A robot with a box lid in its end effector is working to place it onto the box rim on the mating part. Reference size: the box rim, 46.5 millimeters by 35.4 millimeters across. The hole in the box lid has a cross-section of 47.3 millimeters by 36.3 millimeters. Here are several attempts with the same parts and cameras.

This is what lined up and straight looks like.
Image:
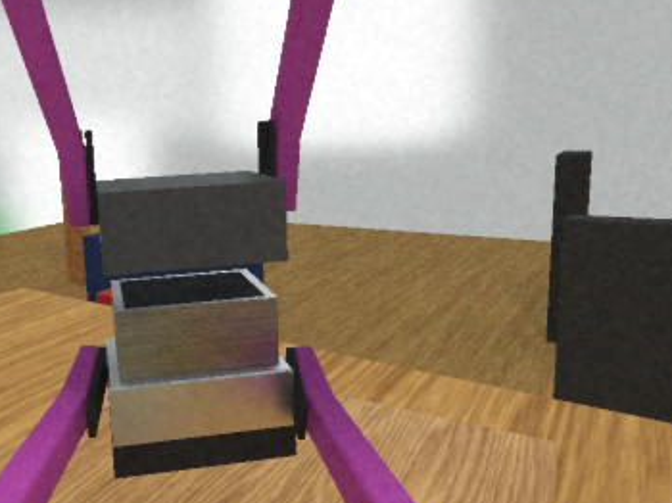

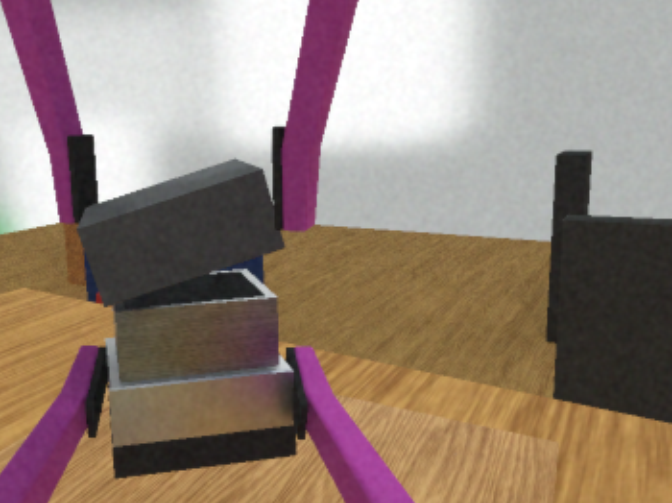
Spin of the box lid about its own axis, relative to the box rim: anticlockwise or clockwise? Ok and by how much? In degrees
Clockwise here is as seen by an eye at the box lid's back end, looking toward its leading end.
3° clockwise
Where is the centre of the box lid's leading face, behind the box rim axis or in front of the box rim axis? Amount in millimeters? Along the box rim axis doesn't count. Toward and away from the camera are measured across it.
3 mm in front
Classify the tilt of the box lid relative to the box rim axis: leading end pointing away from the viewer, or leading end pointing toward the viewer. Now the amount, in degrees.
2° away
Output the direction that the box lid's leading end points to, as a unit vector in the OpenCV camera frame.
[0.30, 0.93, 0.19]
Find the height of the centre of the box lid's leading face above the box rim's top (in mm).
10

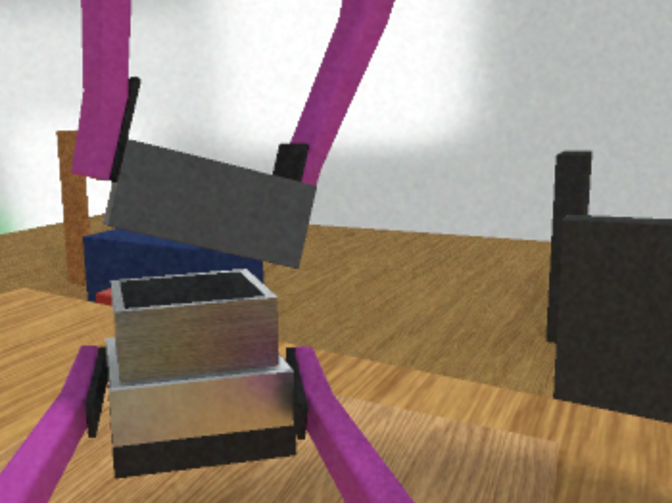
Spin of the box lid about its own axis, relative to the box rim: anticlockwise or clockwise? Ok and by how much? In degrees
0°
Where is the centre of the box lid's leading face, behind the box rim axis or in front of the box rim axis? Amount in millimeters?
10 mm in front
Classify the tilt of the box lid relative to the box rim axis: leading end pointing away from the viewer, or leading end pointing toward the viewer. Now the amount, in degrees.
11° toward
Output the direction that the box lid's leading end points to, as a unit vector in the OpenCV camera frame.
[-0.22, 0.97, -0.02]
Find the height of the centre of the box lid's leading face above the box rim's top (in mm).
16

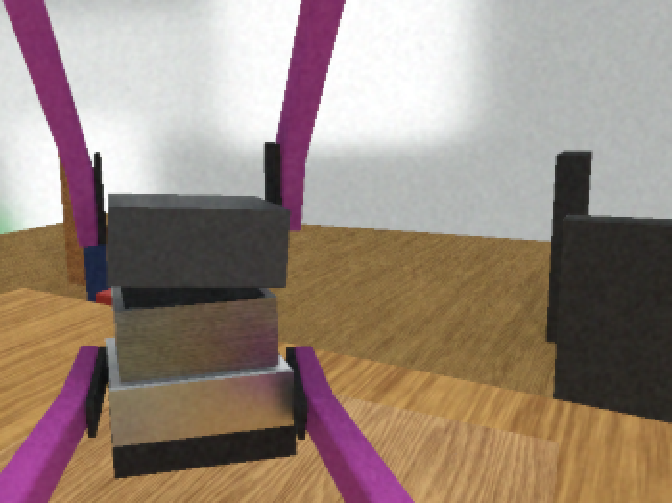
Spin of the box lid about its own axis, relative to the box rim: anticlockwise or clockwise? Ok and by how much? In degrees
1° clockwise
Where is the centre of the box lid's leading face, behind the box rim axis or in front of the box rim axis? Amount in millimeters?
4 mm behind
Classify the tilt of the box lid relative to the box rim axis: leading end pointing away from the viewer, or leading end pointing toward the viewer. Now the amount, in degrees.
1° toward
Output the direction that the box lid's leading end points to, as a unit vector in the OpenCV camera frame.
[-0.03, 0.99, 0.14]
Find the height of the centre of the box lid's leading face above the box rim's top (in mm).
4

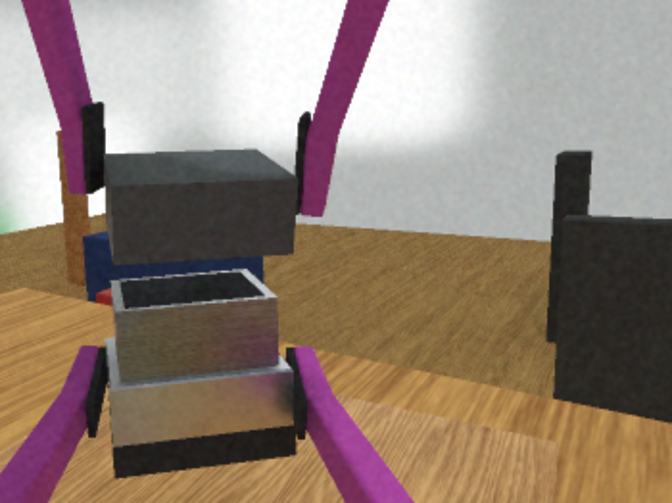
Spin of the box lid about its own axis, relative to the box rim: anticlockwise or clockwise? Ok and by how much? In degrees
1° anticlockwise
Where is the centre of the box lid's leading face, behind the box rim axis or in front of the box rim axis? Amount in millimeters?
3 mm behind
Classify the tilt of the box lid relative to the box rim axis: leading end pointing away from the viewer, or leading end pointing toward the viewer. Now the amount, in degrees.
9° away
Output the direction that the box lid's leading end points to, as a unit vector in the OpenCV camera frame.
[0.00, 0.95, 0.32]
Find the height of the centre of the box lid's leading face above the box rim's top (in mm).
16

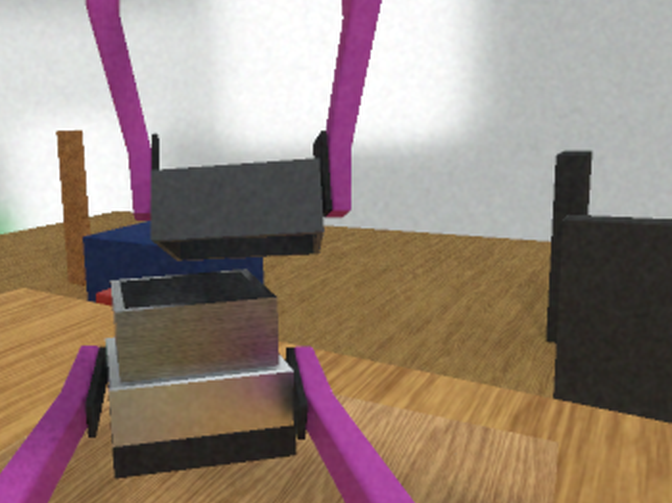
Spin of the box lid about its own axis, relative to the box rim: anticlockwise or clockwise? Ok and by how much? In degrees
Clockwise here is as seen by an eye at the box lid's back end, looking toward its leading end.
18° clockwise
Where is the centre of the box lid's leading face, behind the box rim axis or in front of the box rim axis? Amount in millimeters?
14 mm behind
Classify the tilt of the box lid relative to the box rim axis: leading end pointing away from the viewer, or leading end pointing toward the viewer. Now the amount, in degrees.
22° toward
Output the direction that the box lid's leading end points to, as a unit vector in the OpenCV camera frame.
[0.02, 0.98, -0.21]
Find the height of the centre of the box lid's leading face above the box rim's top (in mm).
9

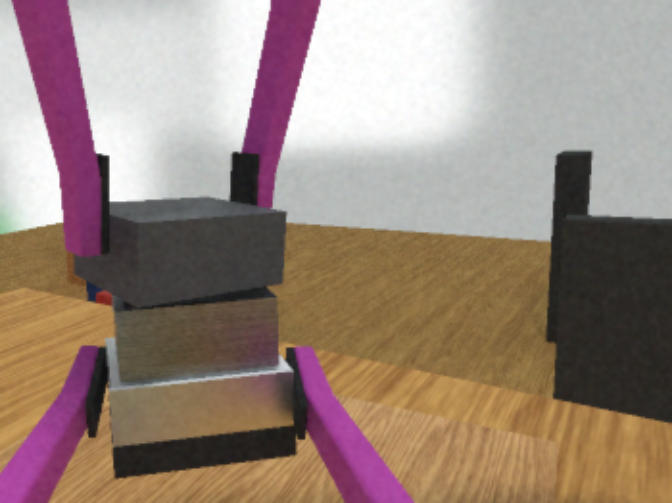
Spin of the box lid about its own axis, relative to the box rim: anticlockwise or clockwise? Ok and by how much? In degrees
25° anticlockwise
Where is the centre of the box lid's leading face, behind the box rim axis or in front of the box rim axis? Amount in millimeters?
1 mm behind
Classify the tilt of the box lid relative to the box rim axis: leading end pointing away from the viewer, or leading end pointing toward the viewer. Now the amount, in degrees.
0°
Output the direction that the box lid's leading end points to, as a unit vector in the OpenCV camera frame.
[-0.03, 0.99, 0.16]
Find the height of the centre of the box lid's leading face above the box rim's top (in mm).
3

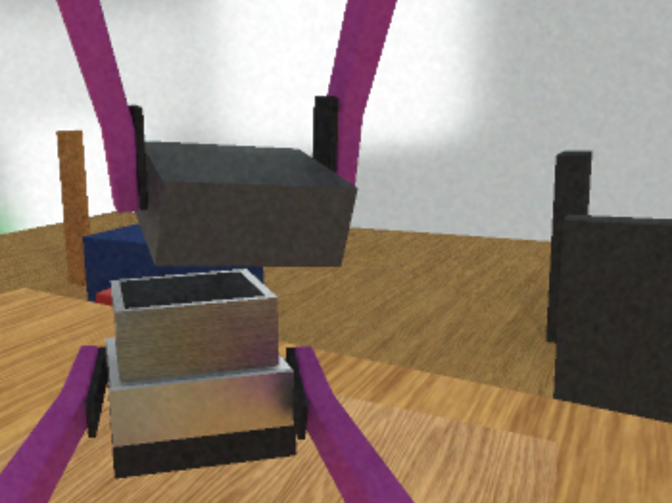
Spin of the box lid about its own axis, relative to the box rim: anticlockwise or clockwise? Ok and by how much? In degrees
4° anticlockwise
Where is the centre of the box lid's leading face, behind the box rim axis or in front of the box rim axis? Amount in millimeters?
7 mm in front
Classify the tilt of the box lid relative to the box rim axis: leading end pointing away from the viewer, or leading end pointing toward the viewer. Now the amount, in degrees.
11° away
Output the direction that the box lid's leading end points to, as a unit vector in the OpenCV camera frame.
[-0.10, 0.93, 0.35]
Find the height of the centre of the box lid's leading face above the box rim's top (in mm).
17
